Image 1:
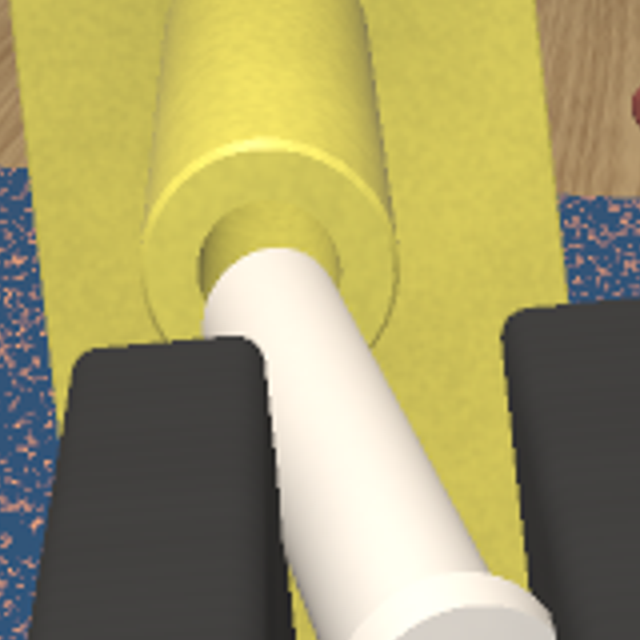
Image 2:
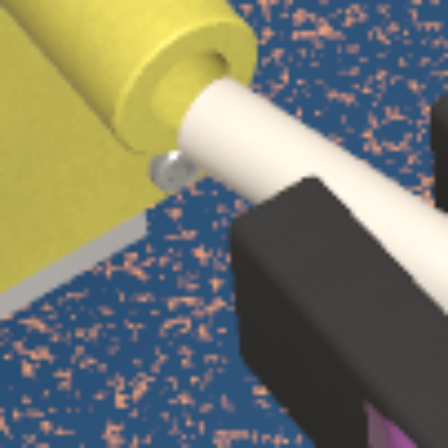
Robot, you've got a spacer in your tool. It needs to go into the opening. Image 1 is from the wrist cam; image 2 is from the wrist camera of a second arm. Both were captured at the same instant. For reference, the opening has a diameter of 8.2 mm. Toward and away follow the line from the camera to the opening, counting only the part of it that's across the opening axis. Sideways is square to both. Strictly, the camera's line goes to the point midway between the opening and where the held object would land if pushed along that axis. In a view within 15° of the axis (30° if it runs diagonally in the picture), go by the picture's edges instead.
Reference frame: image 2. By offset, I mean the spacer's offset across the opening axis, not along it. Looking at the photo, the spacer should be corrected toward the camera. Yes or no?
Yes
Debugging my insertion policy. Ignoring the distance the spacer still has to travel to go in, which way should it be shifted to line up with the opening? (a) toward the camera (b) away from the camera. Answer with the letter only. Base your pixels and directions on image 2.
a
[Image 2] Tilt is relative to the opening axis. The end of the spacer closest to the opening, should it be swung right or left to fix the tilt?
It should be swung right.
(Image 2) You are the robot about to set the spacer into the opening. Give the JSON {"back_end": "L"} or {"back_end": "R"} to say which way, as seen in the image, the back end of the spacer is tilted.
{"back_end": "R"}
